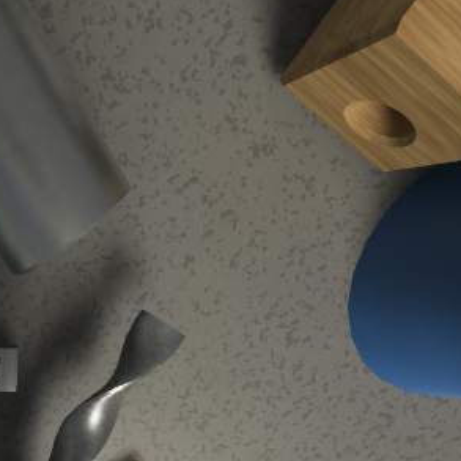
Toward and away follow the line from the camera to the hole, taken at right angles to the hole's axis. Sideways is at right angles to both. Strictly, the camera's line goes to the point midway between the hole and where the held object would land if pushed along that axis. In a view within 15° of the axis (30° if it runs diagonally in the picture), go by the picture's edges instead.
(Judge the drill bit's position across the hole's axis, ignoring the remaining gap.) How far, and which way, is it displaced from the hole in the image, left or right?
9.5 mm left
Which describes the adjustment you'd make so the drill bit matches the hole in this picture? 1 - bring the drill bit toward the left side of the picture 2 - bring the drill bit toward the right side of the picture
2
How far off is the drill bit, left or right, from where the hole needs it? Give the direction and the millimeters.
9.5 mm left
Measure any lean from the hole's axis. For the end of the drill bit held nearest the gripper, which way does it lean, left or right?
right
